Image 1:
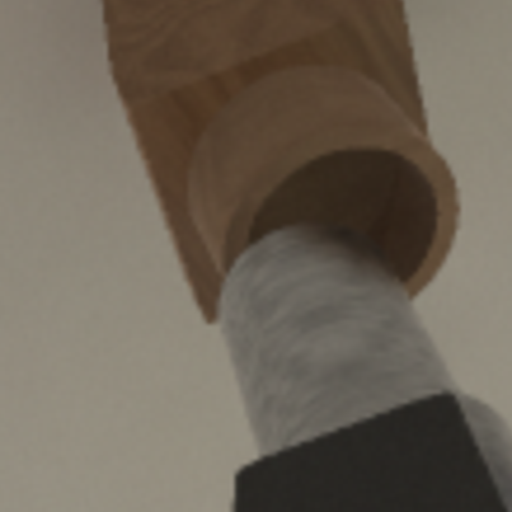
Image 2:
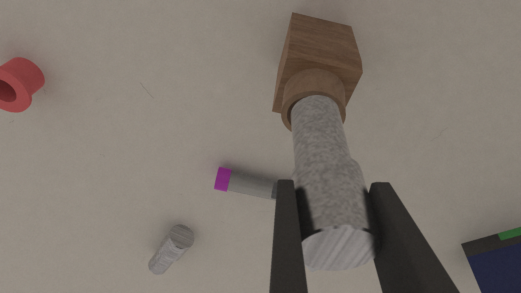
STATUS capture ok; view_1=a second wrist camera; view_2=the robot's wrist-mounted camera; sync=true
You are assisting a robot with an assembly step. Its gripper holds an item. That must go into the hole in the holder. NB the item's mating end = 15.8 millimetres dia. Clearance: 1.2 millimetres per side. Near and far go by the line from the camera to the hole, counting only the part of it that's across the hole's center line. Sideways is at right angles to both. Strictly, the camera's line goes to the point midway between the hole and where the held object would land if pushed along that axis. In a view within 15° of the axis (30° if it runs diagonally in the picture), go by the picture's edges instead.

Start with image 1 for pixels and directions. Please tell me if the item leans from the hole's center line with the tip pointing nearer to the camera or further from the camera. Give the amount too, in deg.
7.4° further
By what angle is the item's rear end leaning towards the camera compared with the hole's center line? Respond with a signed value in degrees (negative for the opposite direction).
+7.4
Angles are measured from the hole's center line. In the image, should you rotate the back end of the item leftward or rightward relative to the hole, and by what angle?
Rightward, 4.0°
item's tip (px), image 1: (307, 303)
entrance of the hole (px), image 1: (342, 238)
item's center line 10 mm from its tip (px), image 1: (333, 364)
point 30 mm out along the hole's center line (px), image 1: (486, 451)
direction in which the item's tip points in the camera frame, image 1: [-0.11, -0.54, 0.83]
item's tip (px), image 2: (314, 115)
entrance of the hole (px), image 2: (312, 116)
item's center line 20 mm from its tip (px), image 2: (322, 158)
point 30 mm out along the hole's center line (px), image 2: (309, 185)
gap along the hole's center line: 5.5 mm
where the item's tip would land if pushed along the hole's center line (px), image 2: (315, 104)
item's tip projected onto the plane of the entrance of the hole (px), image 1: (287, 269)
